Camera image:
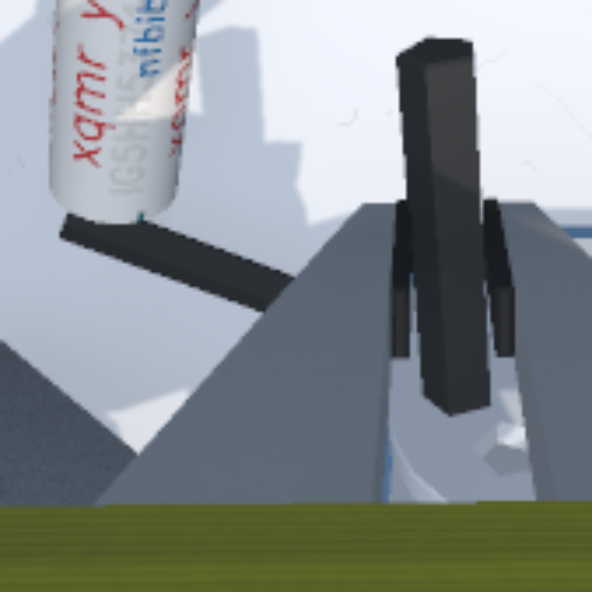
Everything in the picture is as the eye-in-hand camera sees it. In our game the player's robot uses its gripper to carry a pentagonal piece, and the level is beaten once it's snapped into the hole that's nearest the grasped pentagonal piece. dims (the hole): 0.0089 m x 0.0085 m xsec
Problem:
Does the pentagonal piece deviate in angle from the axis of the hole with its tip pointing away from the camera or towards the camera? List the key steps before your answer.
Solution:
If it were straight, the pentagonal piece would be seen about 43° from end-on
It's seen about 53° from end-on
Its rear end leans 53 - 43 = 10° away from the camera, so its tip points towards the camera
Final answer: Towards
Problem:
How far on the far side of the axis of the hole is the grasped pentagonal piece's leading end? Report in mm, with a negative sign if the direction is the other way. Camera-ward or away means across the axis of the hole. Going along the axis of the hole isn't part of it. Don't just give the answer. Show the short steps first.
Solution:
Tip at (460, 396), hole at (510, 448)
Gap along the axis ≈ 7.8 mm
Pushed straight in, it lands at (459, 440)
Its miss has a component of 5.3 px away from the camera
Scale that way ≈ 6.22 px/mm
Offset = 5.3 / 6.22 = 0.9 mm
Final answer: 0.9
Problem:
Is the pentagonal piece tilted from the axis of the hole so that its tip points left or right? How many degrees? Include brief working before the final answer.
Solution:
Tip at (460, 396)
30 mm back along its center line: (446, 176)
If it were straight, that would be at (465, 201)
The difference has a component of 21.5 px left
At about 9.29 px/mm, that's 21.5 / 9.29 = 2.3 mm
Its rear end leans asin(2.3 / 30) = 4° that way, so its tip points right
Final answer: Right, 4°
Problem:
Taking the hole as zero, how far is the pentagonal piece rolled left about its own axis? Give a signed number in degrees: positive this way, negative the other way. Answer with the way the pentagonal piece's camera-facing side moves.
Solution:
-2
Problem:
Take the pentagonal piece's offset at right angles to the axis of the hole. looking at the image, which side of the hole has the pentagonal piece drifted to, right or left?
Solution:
left
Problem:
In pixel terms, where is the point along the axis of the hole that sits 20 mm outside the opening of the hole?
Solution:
(518, 331)
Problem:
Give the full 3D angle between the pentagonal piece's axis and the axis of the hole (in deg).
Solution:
10°
